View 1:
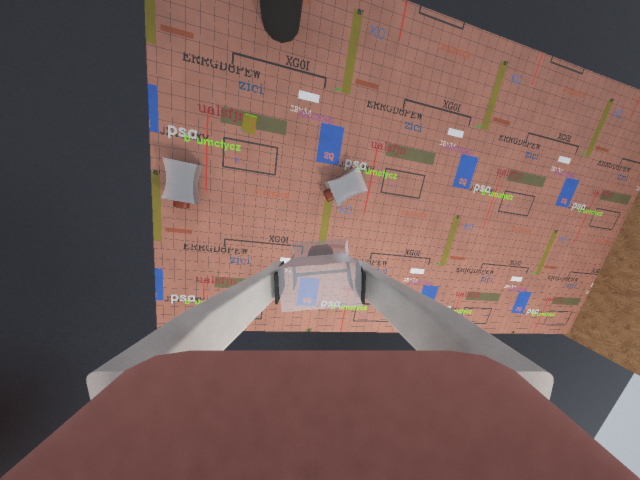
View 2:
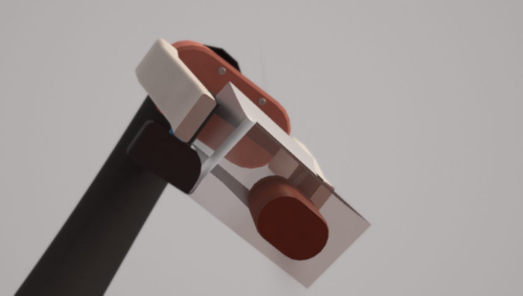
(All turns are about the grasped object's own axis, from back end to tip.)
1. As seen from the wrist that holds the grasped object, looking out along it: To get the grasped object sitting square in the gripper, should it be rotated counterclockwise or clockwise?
Clockwise
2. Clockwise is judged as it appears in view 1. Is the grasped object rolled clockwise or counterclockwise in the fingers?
Counterclockwise
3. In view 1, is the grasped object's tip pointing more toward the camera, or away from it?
Away
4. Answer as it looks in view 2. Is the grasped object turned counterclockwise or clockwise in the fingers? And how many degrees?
Clockwise, 5.3°
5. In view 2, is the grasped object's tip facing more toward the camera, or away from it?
Toward
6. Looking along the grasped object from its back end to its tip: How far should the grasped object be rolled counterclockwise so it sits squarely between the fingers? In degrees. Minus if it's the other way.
-5.3
